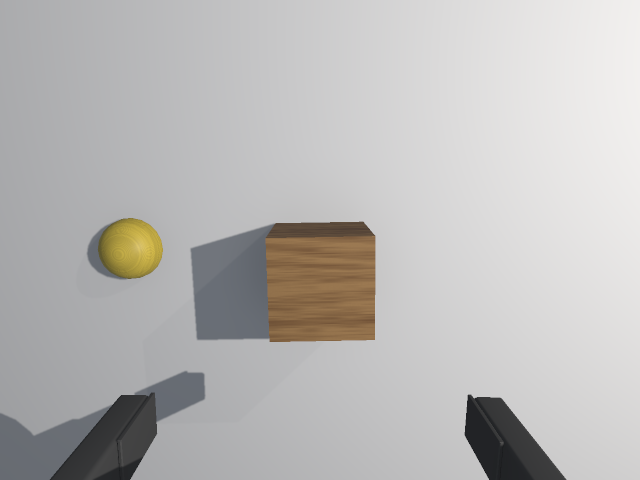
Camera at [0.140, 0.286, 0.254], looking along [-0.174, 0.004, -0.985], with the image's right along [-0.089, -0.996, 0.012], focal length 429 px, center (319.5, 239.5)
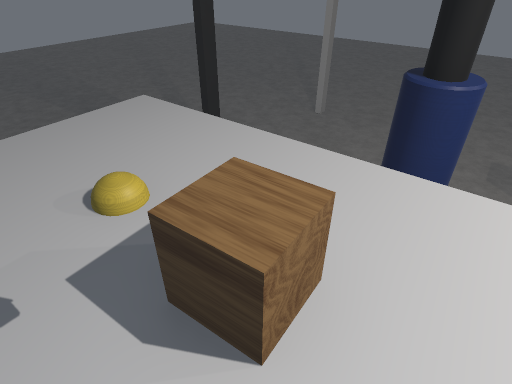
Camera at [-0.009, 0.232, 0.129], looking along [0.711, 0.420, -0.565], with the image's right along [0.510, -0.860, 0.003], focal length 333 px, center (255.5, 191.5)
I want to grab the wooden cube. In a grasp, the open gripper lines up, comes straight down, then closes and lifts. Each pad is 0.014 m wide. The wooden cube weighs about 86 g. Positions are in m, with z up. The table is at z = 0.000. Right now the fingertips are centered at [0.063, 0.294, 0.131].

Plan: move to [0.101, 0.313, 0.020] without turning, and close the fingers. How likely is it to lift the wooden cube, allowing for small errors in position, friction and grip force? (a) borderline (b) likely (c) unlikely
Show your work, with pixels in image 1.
Open fingertips: [185, 238] and [361, 240]
Their height above the table: 0.020 m
Way in: a finger hits the wooden cube at [370, 238].
Answer: c

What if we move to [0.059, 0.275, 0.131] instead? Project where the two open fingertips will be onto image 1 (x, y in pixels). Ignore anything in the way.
[219, 418] and [527, 420]

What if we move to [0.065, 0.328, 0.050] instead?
[147, 322] and [342, 324]
